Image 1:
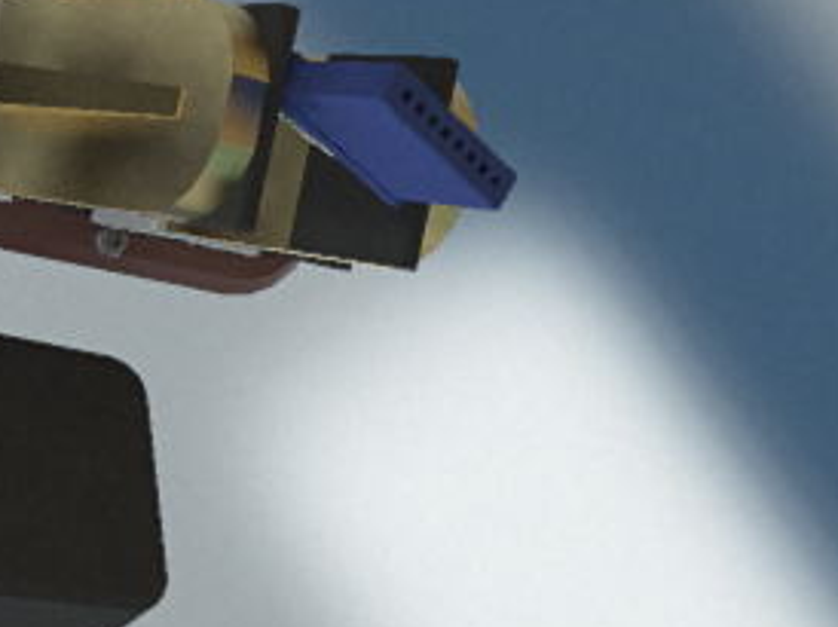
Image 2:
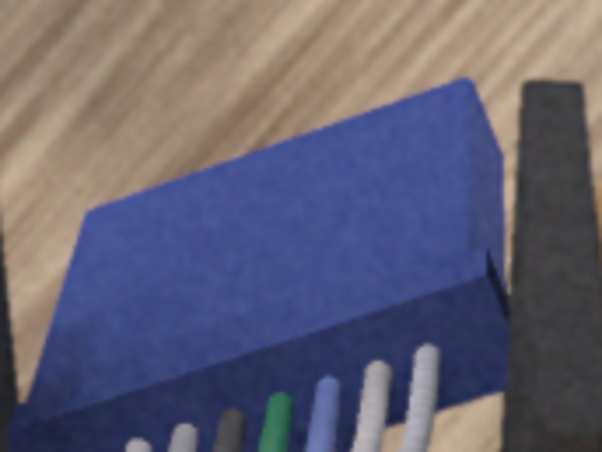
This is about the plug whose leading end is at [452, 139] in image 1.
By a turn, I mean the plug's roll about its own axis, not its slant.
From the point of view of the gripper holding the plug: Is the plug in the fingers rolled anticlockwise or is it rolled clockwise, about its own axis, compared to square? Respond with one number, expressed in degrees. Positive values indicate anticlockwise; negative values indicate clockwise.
23
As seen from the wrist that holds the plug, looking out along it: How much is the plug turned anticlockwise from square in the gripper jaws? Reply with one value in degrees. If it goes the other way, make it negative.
23
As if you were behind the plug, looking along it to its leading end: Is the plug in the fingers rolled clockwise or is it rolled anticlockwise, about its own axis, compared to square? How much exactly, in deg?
23 degrees anticlockwise
